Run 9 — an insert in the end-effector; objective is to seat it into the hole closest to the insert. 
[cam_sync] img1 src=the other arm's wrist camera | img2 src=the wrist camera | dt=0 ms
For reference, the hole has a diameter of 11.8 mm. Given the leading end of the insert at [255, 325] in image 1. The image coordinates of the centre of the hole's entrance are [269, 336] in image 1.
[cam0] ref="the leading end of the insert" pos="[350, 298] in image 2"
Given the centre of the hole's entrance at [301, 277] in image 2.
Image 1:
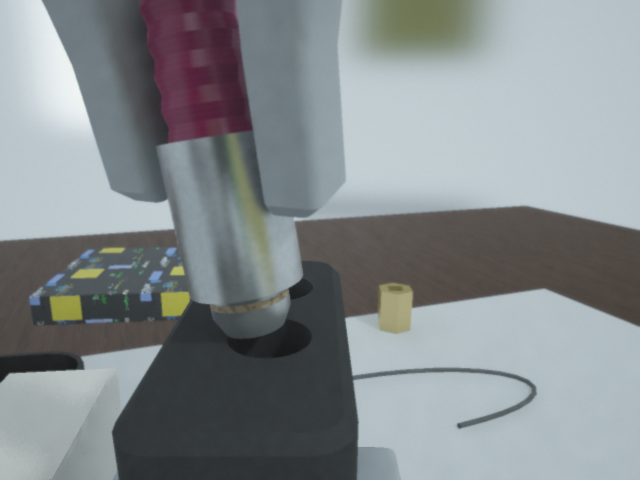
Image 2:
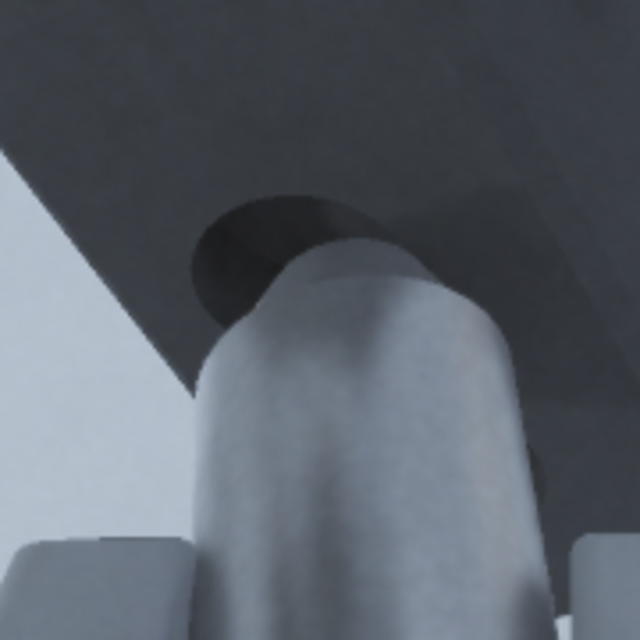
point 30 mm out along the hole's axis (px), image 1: [262, 113]
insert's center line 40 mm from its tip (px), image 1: [197, 25]
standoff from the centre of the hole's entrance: 0.9 mm
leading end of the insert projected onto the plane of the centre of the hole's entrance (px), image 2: [352, 286]
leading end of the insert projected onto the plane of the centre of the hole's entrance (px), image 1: [255, 331]
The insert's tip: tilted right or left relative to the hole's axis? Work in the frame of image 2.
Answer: left
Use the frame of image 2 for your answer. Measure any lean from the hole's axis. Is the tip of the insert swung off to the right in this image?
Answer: No.
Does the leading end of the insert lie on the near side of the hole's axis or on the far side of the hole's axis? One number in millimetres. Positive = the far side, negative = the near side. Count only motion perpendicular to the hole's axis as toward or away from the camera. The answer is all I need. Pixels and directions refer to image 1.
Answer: 2.0
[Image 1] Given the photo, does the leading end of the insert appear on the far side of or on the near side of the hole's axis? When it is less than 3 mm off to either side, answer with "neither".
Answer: neither
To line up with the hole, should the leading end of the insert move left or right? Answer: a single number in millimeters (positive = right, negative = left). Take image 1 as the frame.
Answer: 2.0
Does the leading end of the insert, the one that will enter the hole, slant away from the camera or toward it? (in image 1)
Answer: toward
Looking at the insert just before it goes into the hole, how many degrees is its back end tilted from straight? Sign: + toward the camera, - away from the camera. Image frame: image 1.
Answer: -5°
